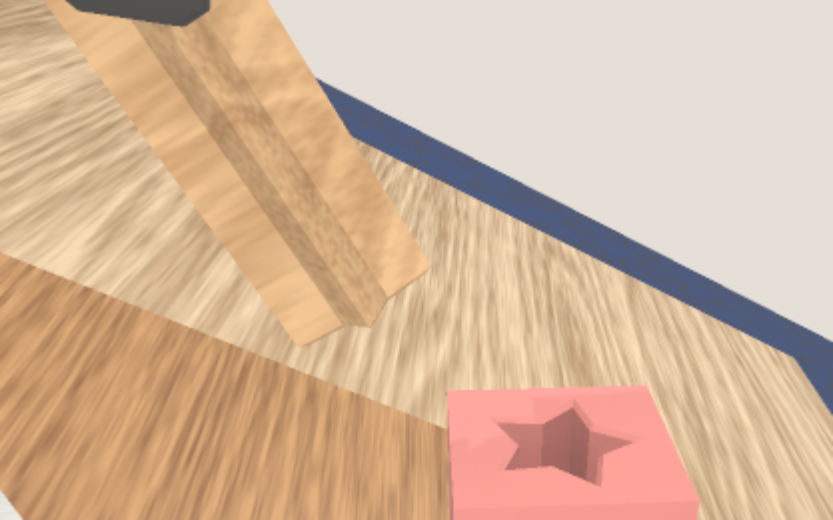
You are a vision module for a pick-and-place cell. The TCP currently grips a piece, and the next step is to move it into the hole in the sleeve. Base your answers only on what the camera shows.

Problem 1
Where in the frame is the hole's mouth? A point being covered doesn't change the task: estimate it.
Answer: x=560, y=440
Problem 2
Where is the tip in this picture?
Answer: x=364, y=302
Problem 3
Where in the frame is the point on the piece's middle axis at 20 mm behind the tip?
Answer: x=285, y=184
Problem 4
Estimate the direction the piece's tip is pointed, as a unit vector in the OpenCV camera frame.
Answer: [0.48, 0.75, 0.45]
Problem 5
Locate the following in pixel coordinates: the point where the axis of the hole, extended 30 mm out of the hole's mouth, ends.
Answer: x=570, y=262
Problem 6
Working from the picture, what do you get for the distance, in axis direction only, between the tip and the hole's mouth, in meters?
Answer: 0.0243
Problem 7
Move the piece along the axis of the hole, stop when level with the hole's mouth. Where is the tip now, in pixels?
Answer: x=374, y=443
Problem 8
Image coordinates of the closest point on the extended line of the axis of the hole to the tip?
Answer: x=568, y=299
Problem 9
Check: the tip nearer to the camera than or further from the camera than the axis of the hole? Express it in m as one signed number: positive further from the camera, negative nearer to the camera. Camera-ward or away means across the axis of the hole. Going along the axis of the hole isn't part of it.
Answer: -0.0007
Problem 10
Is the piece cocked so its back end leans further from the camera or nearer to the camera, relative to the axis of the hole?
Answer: nearer
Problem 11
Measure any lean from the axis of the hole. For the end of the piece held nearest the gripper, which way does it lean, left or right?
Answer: left
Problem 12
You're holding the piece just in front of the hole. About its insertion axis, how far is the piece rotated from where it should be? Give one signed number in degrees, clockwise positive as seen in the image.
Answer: +8.7°
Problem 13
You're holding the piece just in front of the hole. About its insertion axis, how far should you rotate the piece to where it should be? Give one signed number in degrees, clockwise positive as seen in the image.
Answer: -8.7°
